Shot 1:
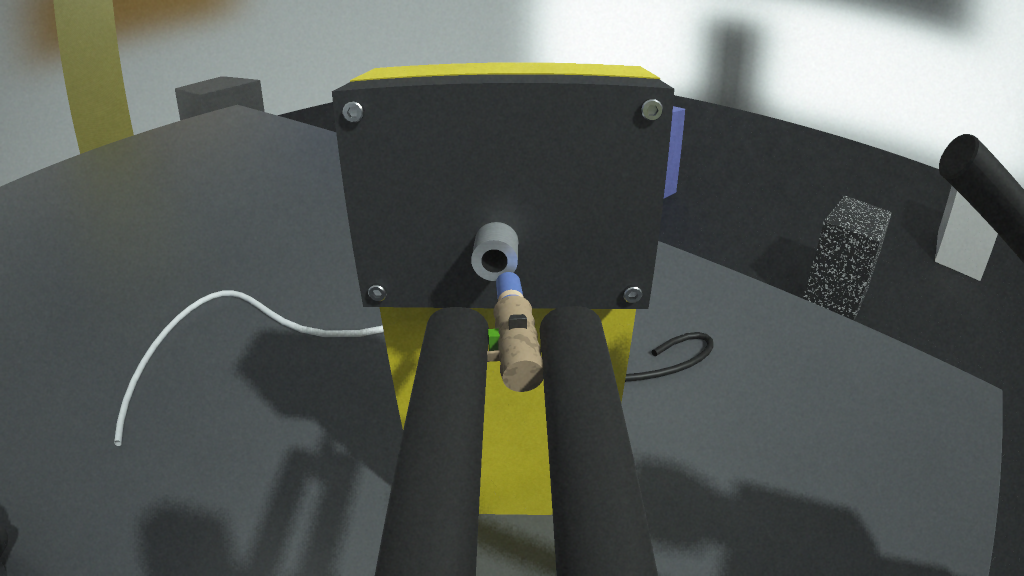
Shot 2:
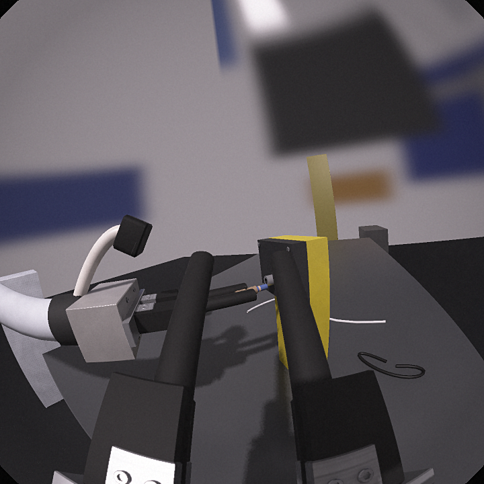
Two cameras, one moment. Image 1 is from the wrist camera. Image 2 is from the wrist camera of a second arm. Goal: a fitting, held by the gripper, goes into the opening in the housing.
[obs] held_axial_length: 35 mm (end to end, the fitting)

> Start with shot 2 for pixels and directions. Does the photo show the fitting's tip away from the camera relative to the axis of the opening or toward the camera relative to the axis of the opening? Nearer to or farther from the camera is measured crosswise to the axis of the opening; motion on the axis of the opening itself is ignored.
Toward

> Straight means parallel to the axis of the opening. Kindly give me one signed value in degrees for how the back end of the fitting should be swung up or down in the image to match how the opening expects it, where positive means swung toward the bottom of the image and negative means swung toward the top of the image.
-3°

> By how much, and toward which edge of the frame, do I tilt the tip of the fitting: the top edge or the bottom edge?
3° toward the bottom edge

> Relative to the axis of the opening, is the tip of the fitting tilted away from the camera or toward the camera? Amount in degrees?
Away, 6 degrees

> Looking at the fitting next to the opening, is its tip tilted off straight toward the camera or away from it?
Its tip is tilted off away from the camera.
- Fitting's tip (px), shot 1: [507, 282]
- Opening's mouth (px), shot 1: [494, 261]
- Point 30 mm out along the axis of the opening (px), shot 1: [486, 332]
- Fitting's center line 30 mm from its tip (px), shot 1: [520, 358]
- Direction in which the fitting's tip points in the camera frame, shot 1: [-0.10, -0.52, 0.85]
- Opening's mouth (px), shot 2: [266, 281]
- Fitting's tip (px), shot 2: [266, 286]
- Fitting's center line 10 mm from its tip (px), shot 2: [258, 288]
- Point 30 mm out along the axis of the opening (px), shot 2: [239, 286]
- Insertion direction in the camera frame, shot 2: [0.95, -0.15, 0.28]
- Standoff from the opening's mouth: 2 mm
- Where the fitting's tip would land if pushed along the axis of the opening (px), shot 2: [267, 286]
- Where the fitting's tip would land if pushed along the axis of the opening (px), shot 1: [508, 278]

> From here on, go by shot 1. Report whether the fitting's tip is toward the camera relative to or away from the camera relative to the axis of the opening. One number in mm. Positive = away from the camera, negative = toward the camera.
5
